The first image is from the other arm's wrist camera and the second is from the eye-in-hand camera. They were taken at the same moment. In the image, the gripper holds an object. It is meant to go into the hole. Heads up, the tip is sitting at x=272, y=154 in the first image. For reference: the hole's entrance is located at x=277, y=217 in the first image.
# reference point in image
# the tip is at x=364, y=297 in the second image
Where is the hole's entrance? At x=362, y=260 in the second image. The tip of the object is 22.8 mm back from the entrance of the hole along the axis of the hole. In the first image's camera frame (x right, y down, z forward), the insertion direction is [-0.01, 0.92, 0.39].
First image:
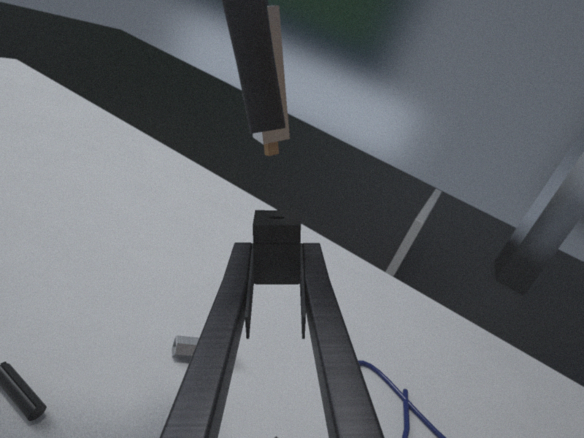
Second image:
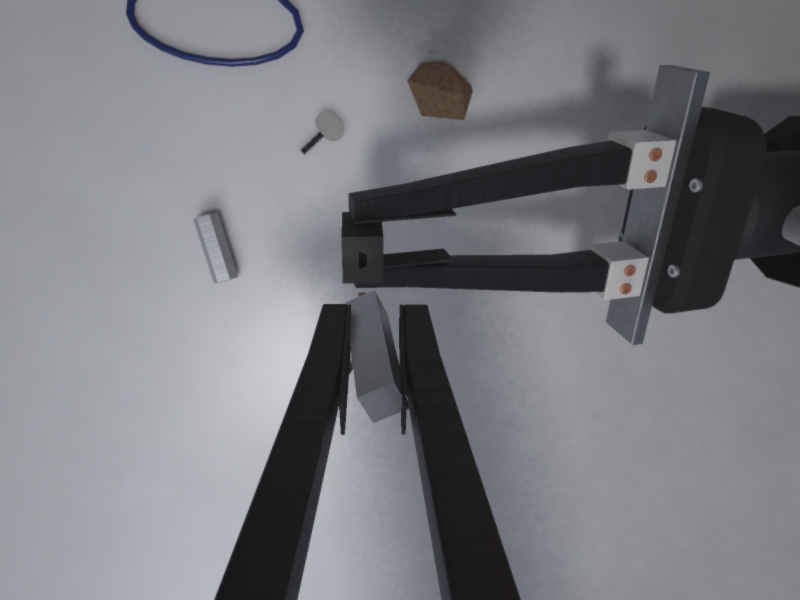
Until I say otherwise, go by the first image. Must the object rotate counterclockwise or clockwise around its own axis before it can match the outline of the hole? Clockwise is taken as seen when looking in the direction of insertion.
clockwise
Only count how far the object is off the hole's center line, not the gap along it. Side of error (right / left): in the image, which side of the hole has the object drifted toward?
Left
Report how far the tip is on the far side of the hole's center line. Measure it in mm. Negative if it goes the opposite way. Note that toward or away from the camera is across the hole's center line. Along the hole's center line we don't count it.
0
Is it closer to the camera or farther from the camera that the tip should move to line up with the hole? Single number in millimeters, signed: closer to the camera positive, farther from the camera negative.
0
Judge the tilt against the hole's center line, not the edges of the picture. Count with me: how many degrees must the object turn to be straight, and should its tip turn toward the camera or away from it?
4 degrees, toward the camera.
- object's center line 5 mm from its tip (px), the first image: x=271, y=139
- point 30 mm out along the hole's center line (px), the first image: x=277, y=132
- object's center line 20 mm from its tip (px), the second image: x=372, y=339
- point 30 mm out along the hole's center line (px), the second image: x=364, y=305
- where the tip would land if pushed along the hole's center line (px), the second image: x=363, y=264
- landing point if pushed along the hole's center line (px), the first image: x=273, y=217
